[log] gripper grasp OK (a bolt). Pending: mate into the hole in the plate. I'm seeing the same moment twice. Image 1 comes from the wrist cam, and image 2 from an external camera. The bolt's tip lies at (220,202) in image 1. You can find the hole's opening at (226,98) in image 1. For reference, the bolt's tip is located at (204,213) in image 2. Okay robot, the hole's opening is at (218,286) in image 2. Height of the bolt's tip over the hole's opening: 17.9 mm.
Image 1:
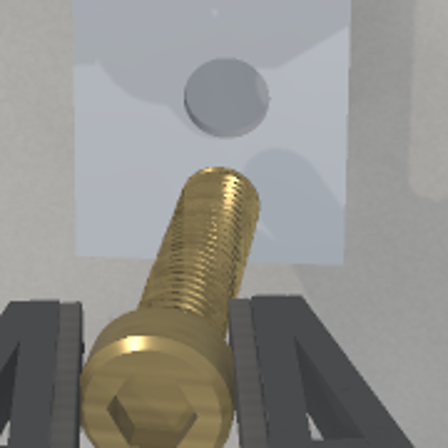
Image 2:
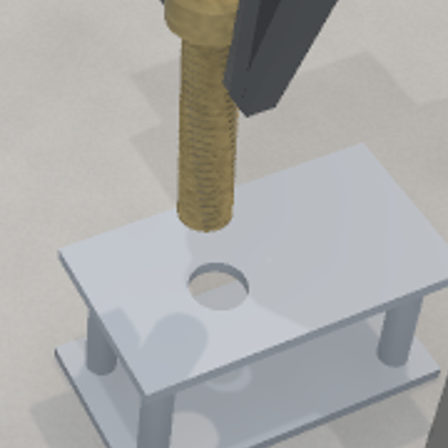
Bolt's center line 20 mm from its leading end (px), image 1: (190,295)
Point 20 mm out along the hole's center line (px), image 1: (218,172)
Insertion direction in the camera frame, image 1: [0.11, -0.28, 0.95]
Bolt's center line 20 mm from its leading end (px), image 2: (209,103)
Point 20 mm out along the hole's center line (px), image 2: (230,194)
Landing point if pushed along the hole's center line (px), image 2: (195,295)
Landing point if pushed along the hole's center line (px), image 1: (227,134)
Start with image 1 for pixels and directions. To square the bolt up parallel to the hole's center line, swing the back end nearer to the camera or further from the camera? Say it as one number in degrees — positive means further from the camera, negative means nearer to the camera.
-1
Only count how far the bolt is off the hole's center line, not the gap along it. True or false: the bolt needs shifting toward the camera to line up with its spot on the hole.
True
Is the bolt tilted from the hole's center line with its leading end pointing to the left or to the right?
Right
